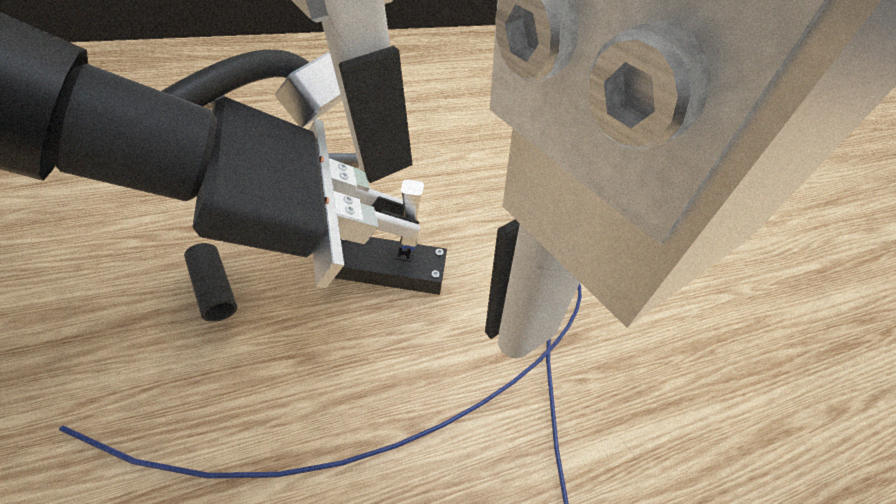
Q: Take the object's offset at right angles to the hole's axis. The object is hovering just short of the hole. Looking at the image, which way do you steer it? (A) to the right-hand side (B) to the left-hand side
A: B

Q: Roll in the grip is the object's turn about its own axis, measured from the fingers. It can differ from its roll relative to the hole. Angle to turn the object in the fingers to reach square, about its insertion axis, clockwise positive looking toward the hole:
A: -22°
